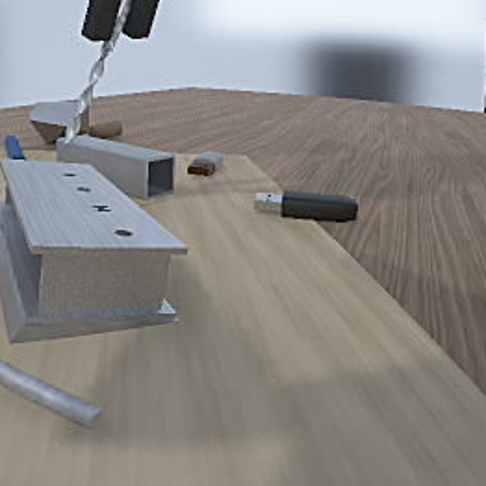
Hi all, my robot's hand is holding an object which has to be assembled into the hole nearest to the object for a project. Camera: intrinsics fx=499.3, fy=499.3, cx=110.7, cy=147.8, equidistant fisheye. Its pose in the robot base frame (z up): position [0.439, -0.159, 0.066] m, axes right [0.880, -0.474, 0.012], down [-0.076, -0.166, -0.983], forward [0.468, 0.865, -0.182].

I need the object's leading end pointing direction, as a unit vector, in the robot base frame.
[-0.46, -0.08, -0.89]
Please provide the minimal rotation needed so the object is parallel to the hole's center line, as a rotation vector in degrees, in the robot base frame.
[6, -21, -1]
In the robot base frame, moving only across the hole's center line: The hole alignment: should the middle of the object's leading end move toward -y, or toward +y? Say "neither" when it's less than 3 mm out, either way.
neither
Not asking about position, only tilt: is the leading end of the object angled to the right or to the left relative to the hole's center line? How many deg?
Left, 16 degrees
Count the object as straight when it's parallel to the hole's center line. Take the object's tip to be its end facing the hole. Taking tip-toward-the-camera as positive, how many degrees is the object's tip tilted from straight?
15 degrees
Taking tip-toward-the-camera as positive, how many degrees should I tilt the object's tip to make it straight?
-15 degrees
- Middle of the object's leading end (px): (66, 144)
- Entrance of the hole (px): (69, 174)
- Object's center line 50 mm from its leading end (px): (116, 27)
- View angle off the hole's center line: 78 degrees
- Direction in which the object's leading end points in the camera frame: [-0.37, 0.92, -0.12]
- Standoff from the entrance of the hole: 11.2 mm
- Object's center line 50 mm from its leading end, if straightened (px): (82, 10)
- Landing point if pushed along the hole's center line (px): (63, 173)
